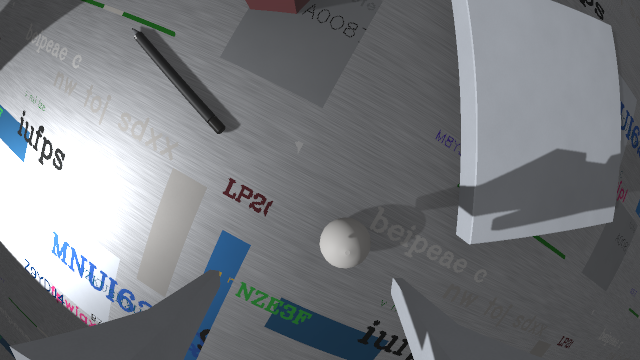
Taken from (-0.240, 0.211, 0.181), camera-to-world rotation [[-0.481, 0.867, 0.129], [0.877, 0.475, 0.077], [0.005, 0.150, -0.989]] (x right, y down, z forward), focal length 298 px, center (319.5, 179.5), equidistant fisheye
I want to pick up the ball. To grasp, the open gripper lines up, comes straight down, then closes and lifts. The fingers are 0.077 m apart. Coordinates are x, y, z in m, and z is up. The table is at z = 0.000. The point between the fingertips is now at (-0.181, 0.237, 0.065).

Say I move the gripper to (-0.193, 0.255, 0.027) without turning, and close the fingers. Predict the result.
It slips out of the fingers as they lift.

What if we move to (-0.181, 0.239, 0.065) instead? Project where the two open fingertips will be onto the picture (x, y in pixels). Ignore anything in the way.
(224, 279) and (395, 286)

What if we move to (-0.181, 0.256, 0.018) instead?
(272, 257) and (400, 260)

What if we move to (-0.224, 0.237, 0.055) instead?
(264, 191) and (434, 198)

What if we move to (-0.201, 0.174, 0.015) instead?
(171, 162) and (295, 166)
